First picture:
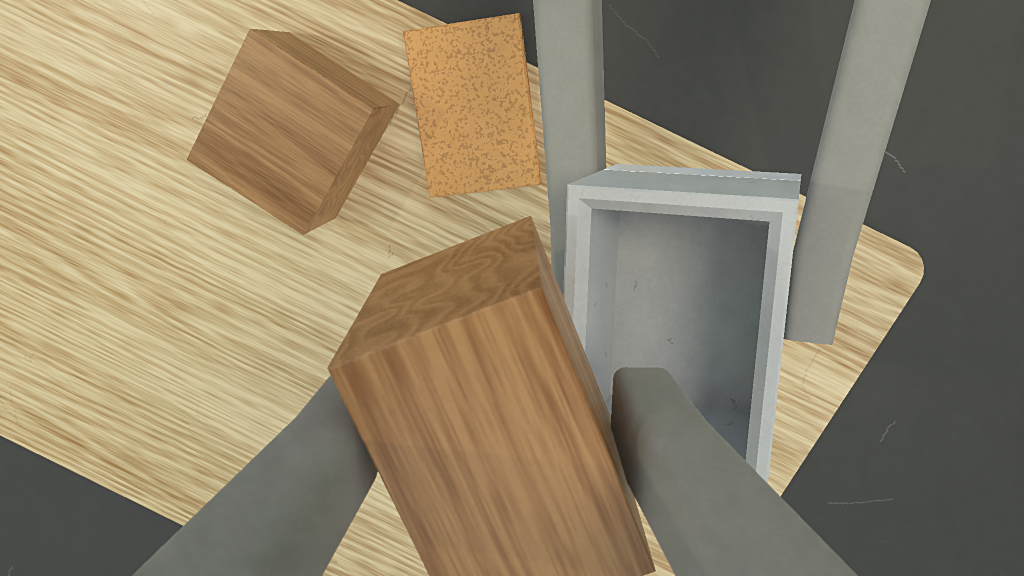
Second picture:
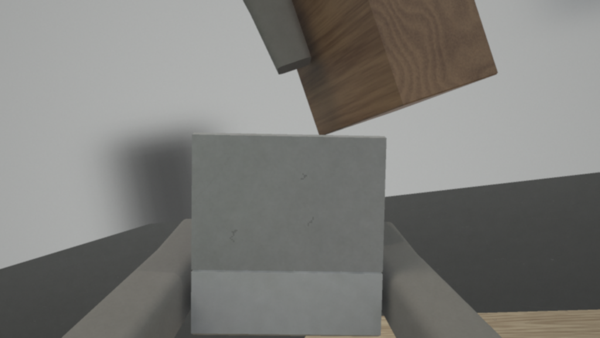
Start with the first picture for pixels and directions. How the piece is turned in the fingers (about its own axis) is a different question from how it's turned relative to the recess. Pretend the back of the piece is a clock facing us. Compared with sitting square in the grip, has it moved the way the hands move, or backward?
It has moved backward, 22.5°.

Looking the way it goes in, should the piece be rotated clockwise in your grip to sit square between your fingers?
Yes

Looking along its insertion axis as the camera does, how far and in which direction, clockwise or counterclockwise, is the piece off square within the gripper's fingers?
It's 22.5° counterclockwise off square in the fingers.

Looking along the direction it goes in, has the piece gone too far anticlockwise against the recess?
Yes

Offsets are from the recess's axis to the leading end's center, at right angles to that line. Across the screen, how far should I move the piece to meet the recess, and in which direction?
28.9 mm to the right

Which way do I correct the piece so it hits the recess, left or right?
right

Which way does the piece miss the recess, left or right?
left

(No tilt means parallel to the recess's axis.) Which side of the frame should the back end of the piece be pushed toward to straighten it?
Left

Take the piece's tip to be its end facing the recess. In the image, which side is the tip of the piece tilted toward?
Left

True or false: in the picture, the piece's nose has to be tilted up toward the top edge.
False

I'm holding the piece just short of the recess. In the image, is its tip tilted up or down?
Up

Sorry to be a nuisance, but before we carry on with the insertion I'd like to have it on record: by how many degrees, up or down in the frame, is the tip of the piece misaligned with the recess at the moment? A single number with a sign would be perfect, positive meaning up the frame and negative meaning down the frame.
+1.8°
